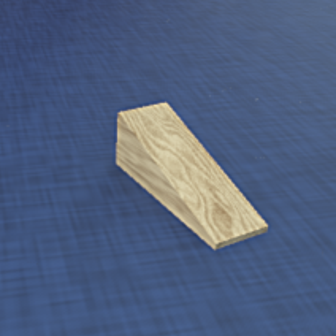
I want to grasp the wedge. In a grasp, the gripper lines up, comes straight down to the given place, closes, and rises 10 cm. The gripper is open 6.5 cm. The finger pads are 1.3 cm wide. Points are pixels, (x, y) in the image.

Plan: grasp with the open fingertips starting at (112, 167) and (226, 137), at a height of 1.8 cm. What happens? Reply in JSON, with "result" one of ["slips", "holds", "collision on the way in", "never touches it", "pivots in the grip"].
{"result": "holds"}
